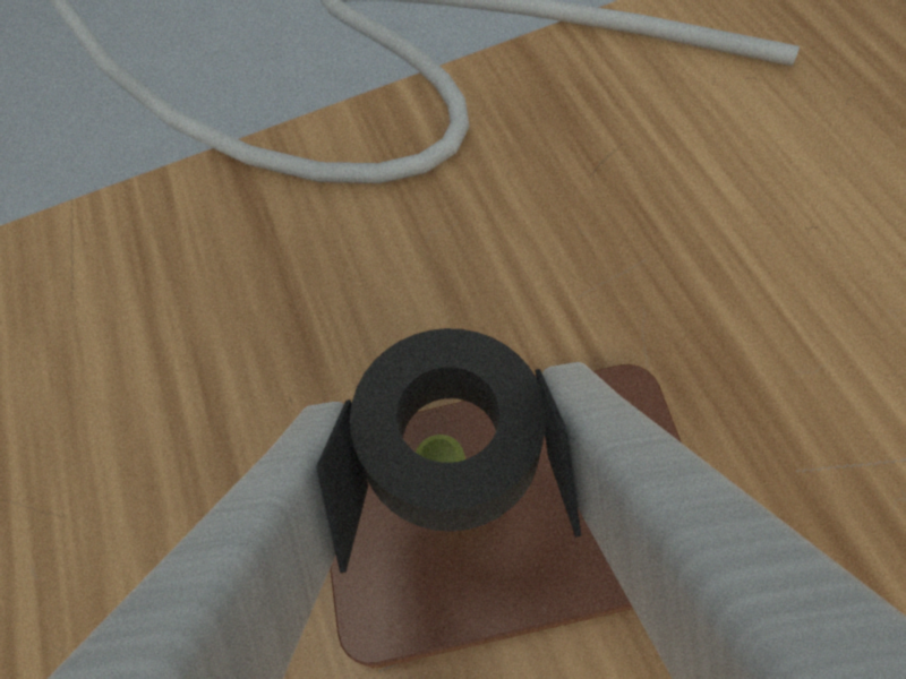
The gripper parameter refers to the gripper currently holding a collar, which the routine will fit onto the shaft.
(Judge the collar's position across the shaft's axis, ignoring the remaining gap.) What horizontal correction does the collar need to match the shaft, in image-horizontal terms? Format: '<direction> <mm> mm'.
left 3 mm
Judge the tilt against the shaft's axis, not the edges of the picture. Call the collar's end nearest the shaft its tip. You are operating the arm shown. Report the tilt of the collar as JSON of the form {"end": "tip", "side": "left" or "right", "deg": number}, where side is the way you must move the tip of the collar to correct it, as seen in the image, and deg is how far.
{"end": "tip", "side": "right", "deg": 5}
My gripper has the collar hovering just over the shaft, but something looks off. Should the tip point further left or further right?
Further right.
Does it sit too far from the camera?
No.
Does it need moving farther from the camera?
Yes.
